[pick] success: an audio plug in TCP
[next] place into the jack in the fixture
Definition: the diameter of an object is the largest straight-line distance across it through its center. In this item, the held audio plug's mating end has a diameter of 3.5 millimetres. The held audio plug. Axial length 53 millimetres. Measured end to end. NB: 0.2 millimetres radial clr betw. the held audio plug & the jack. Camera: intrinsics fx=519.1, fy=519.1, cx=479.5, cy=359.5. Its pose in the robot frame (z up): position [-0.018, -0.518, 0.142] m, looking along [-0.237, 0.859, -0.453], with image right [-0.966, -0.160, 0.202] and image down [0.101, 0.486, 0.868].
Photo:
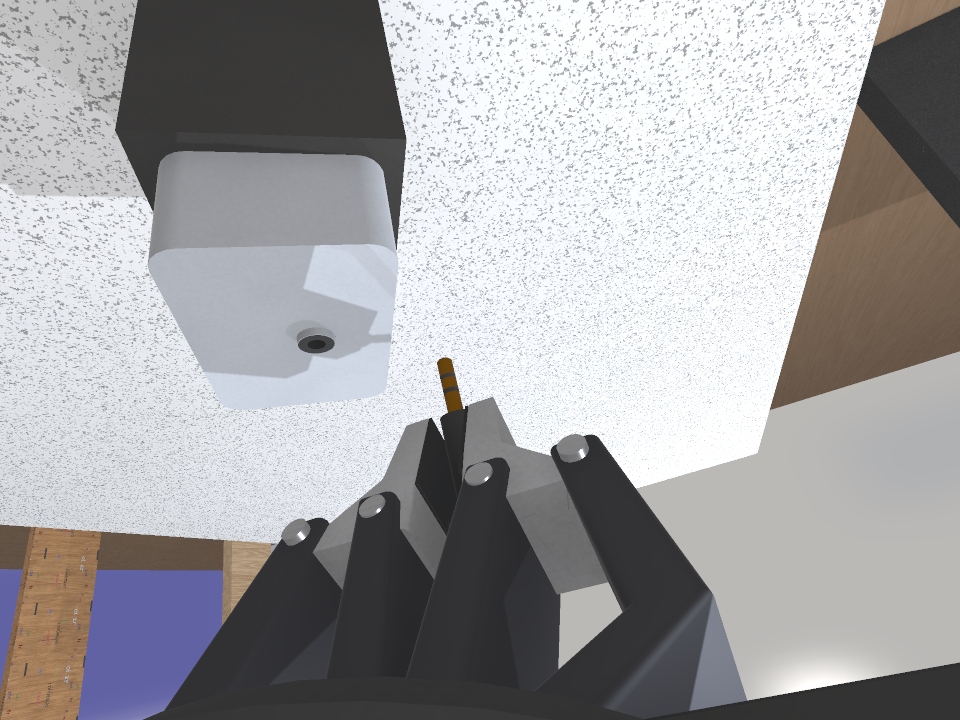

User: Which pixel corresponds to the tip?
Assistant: [443, 359]
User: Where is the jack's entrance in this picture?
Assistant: [316, 344]
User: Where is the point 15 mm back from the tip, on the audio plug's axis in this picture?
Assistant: [457, 420]
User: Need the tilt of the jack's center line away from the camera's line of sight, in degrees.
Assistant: 59 deg
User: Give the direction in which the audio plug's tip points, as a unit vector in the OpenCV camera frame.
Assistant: [-0.23, -0.87, 0.43]
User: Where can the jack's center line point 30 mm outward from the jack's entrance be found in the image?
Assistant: [326, 480]
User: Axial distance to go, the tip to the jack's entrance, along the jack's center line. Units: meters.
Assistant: 0.0048 m
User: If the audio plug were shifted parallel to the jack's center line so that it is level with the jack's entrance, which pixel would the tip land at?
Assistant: [440, 342]
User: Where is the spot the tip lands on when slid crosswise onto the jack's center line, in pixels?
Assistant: [317, 363]
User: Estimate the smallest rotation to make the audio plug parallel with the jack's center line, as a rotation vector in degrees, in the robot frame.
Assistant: [1, 2, 0]
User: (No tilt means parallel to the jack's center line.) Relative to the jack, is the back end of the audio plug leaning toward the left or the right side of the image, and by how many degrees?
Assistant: Toward the right side, 2 degrees
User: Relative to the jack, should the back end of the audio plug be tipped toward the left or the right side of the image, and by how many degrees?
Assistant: Toward the left side, 2 degrees
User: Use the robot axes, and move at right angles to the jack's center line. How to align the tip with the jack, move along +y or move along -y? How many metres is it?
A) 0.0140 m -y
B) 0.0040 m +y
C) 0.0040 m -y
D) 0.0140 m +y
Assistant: C
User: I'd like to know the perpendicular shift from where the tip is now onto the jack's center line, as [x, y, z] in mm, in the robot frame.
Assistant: [27.3, -4.0, 0.0]
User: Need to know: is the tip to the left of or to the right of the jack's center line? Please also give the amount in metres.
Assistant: Right, 0.0270 m
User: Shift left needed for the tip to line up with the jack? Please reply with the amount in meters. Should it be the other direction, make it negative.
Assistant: 0.0270
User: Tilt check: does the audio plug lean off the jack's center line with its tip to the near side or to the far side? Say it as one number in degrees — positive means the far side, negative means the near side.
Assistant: -1
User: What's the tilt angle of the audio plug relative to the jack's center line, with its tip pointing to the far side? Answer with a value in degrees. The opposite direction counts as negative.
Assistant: -1
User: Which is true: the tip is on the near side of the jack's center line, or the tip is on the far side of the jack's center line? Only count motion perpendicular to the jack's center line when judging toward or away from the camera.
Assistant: Far side
